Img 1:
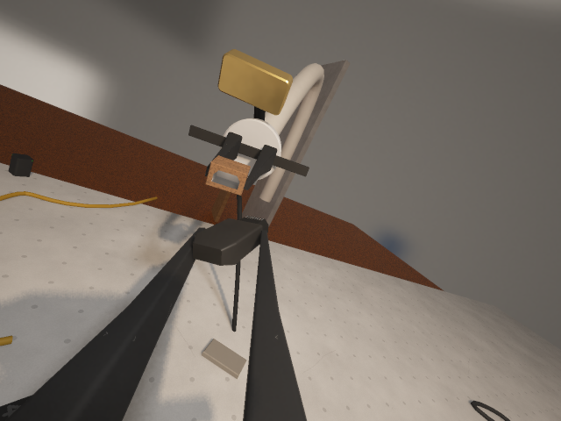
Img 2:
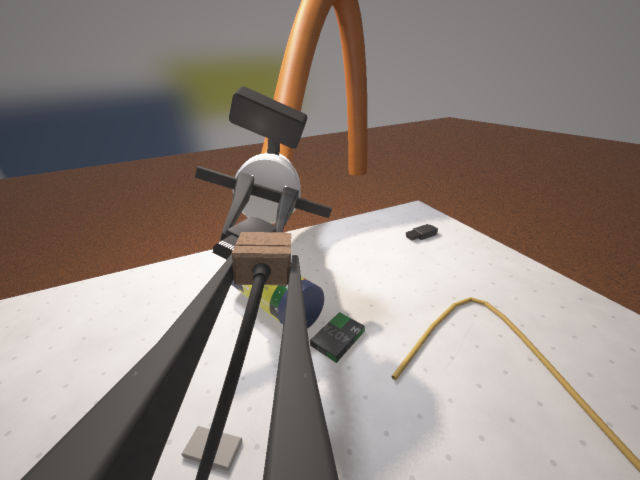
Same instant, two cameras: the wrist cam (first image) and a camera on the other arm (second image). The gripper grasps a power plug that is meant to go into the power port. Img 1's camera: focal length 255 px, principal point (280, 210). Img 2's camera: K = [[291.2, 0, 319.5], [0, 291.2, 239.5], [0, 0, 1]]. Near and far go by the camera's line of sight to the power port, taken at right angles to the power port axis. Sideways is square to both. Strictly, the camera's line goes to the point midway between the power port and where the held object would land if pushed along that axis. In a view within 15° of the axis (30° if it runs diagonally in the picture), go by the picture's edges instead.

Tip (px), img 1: (255, 223)
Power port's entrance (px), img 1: (226, 179)
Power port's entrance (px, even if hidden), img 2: (266, 246)
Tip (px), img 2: (225, 253)
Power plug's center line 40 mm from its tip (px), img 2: (261, 229)
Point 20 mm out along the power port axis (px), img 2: (270, 230)
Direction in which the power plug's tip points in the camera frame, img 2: [-0.32, 0.36, -0.88]
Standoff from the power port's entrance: 19.5 mm
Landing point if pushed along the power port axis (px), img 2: (216, 270)
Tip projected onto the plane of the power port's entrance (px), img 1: (257, 210)
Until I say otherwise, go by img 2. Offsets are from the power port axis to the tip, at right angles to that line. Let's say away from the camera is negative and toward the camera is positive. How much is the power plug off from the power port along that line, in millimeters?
-21.2 mm
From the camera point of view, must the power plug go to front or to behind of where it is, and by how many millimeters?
To front, 21.2 mm
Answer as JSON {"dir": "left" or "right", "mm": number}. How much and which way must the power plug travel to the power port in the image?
{"dir": "right", "mm": 18.2}
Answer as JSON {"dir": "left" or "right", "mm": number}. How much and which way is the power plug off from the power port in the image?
{"dir": "left", "mm": 18.2}
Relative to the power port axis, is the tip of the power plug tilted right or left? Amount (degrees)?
Left, 22 degrees
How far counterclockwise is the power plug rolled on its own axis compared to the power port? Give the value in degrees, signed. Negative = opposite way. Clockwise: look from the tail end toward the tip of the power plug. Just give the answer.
+16
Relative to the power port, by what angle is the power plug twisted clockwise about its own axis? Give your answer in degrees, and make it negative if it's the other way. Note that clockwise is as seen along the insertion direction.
-16
